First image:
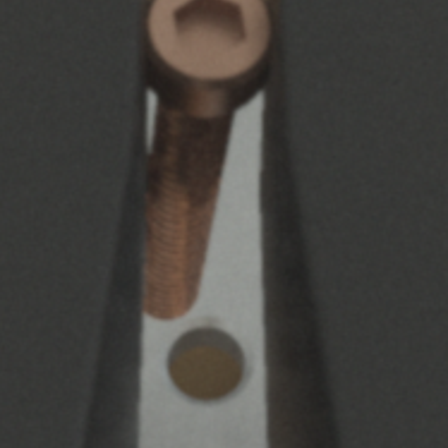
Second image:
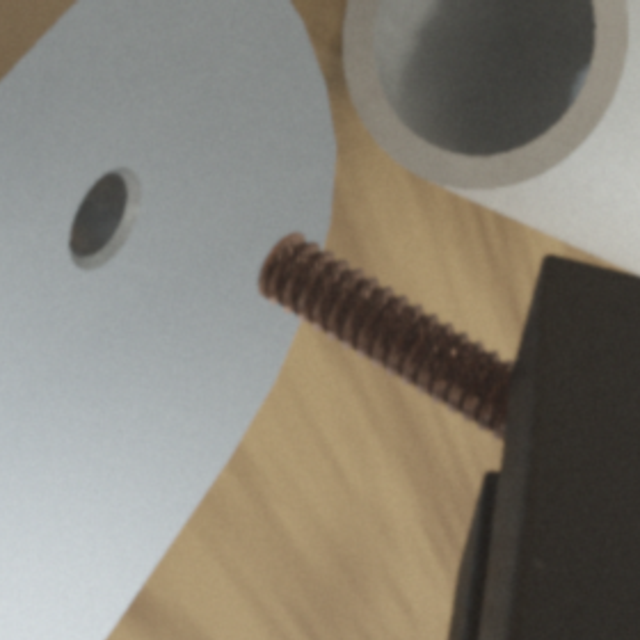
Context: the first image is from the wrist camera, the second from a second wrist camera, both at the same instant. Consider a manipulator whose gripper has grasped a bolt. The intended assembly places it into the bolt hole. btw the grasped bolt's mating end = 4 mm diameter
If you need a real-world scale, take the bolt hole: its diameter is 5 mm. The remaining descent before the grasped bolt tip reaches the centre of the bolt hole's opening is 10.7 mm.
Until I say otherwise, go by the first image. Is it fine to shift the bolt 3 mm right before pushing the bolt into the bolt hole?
Not yet. Tilt the bolt's tail end 4 degrees left, pivoting on its tip. Then make that move, and push it straight in.

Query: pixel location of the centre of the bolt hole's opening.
x=206, y=360

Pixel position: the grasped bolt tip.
x=165, y=291

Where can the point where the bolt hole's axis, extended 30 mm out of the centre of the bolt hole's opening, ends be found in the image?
x=214, y=142

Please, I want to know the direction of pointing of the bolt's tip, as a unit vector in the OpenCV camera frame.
[-0.06, 0.43, 0.90]

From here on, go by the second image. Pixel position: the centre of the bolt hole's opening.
x=105, y=219

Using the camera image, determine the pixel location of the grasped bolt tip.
x=278, y=263

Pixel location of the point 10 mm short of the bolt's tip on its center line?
x=436, y=359

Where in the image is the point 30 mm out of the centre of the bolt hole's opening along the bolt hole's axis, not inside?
x=584, y=471

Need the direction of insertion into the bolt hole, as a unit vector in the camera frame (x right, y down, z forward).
[-0.86, -0.46, 0.21]

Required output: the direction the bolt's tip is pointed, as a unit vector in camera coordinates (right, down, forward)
[-0.84, -0.52, 0.18]

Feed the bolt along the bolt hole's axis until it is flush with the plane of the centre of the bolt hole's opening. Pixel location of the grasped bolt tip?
x=112, y=176

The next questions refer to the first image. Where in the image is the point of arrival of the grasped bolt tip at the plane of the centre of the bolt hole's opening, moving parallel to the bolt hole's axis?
x=165, y=358
